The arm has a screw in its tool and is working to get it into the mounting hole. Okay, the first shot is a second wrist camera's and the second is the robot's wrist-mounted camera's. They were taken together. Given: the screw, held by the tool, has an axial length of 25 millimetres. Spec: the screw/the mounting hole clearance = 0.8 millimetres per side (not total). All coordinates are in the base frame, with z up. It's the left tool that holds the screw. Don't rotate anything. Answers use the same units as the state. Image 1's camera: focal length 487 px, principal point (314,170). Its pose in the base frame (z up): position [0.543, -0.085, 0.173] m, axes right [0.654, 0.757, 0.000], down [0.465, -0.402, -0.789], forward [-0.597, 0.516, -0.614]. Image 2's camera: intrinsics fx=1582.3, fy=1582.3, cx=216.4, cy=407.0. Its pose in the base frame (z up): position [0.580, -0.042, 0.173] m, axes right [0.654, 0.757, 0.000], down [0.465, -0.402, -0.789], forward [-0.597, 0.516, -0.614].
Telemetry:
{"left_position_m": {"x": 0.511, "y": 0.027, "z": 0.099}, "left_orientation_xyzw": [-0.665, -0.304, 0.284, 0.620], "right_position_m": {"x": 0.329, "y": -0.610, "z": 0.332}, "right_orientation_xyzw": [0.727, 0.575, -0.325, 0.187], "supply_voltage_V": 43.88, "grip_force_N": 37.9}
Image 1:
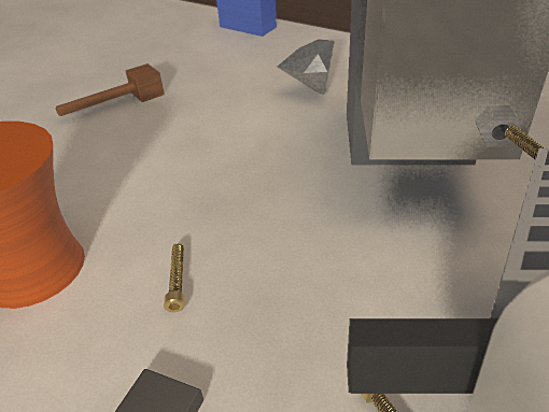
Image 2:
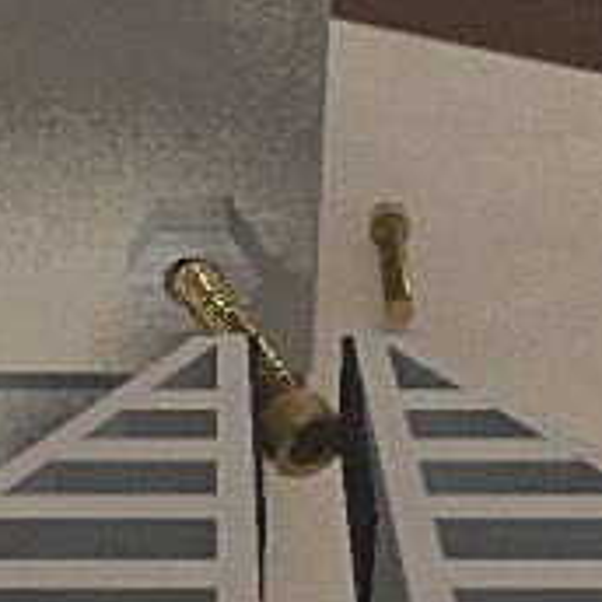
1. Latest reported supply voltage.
43.88 V
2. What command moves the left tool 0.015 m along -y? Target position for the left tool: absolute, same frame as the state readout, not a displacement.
{"x": 0.511, "y": 0.012, "z": 0.099}
